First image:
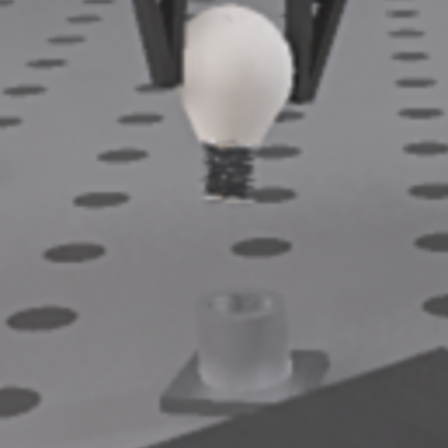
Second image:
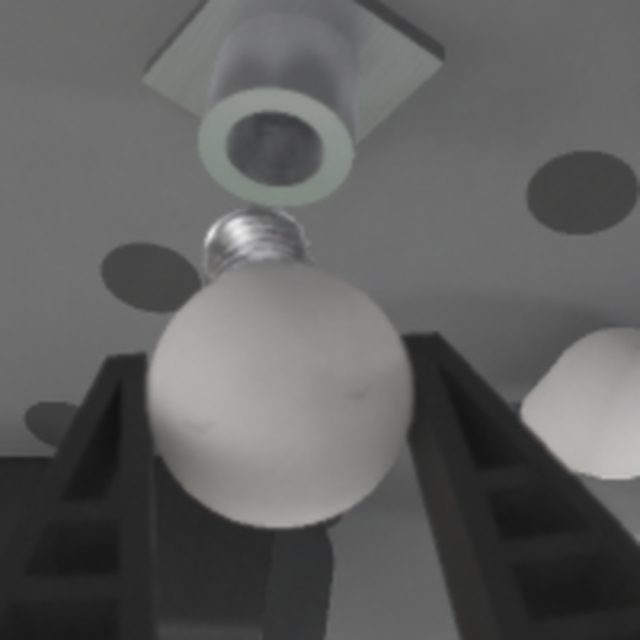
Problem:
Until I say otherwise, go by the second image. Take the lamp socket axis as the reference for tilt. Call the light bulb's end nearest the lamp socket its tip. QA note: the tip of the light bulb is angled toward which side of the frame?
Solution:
Left
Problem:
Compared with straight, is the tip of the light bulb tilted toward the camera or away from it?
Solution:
The tip is tilted 16° away from the camera.
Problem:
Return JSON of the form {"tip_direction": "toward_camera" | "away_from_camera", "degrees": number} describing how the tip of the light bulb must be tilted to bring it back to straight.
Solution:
{"tip_direction": "toward_camera", "degrees": 16}
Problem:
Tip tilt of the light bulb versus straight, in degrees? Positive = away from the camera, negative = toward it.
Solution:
+16°
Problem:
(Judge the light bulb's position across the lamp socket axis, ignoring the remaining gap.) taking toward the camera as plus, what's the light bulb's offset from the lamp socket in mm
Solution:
+4 mm
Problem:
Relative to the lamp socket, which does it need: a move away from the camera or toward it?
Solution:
away
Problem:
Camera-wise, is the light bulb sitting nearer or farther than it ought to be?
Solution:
nearer
